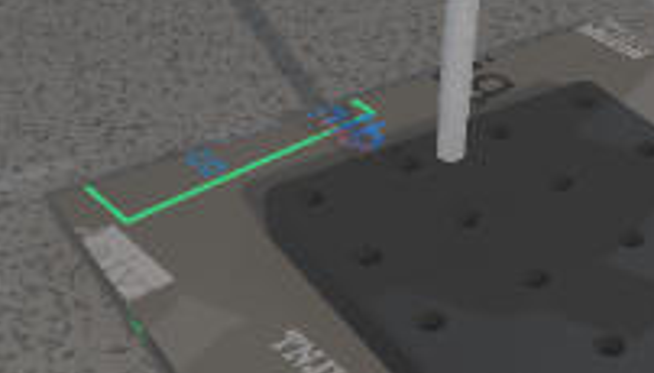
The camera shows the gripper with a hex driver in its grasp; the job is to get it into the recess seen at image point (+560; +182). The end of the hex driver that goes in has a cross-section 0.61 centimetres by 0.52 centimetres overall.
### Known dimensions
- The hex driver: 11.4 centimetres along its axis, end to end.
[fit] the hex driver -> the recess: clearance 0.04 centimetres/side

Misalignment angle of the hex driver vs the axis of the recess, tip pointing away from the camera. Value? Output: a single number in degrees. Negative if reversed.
+5
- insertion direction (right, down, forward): [0.00, 0.75, 0.67]
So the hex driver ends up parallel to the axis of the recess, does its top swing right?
no
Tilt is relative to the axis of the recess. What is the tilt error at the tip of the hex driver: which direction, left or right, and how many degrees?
Left, 3°
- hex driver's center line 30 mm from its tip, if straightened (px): (453, 19)
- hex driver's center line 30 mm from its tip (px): (460, 26)
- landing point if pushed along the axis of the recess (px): (448, 220)
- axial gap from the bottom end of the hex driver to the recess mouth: 16.7 mm
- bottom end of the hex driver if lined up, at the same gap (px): (566, 116)
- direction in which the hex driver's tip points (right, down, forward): [-0.04, 0.69, 0.72]
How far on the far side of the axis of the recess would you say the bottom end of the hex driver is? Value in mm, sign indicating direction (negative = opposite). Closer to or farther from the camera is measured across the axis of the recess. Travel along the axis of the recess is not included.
-16.6
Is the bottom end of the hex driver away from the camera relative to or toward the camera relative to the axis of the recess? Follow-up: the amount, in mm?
toward, 16.6 mm
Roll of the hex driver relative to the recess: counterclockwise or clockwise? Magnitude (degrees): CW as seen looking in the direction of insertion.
Hard to tell from this view: probably between 27° clockwise and 22° counterclockwise. I'd look again from closer, or from another side.
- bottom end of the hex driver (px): (449, 154)
